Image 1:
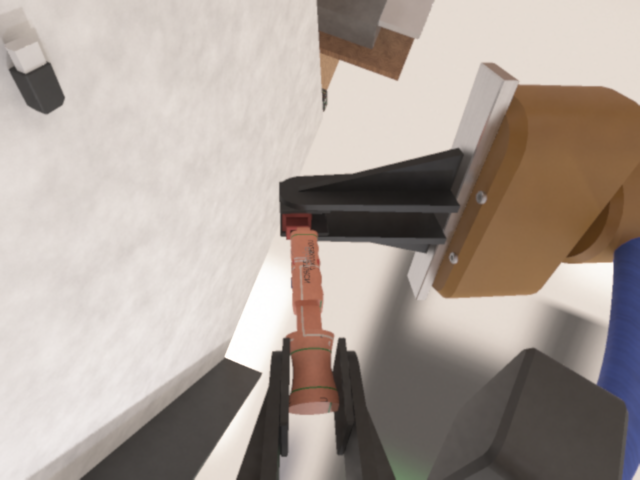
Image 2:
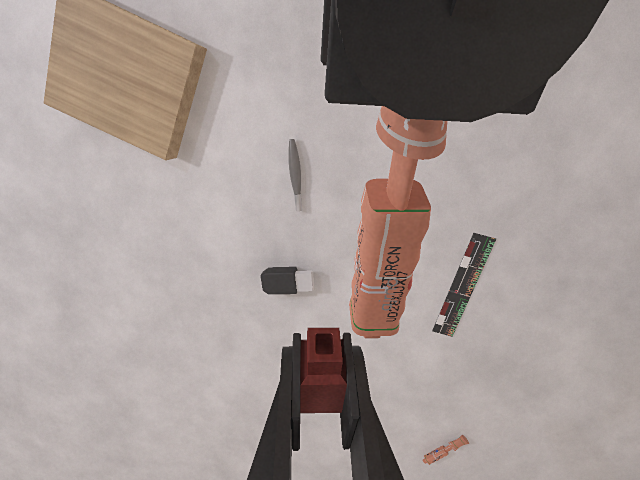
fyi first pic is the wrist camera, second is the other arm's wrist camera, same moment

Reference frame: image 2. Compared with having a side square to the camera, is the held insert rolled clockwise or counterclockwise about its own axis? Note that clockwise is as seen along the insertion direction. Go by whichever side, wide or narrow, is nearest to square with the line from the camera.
Counterclockwise

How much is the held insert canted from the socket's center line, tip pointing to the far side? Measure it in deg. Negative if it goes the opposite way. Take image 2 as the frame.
1.6

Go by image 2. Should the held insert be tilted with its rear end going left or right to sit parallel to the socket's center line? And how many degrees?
1.3° right

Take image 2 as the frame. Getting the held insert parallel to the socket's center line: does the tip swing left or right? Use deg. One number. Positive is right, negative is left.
-1.3
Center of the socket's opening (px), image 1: (297, 233)
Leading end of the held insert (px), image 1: (303, 230)
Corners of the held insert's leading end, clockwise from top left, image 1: (296, 227), (309, 227), (309, 233), (296, 233)
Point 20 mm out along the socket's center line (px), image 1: (297, 271)
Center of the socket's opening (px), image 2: (324, 343)
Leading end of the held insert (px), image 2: (370, 329)
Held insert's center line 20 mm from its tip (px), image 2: (384, 261)
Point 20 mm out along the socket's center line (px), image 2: (329, 283)
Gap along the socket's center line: 8.2 mm
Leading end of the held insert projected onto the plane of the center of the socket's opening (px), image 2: (365, 350)
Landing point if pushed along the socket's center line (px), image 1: (302, 216)

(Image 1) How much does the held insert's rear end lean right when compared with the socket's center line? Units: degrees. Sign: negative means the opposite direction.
1.2
